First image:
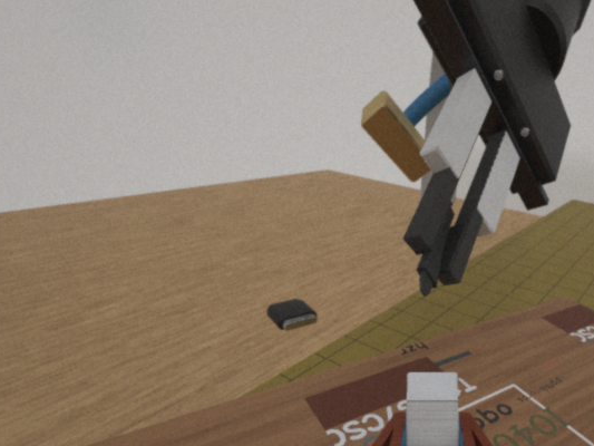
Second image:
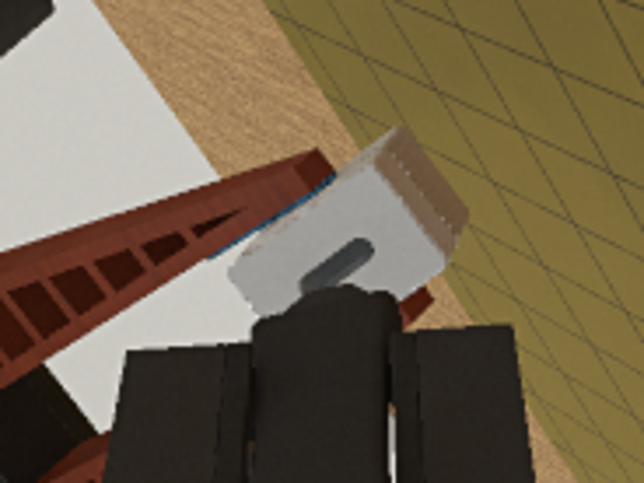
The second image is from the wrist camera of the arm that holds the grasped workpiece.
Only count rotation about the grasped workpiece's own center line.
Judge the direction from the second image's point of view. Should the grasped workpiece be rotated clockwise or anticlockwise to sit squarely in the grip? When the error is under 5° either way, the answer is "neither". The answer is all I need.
Clockwise
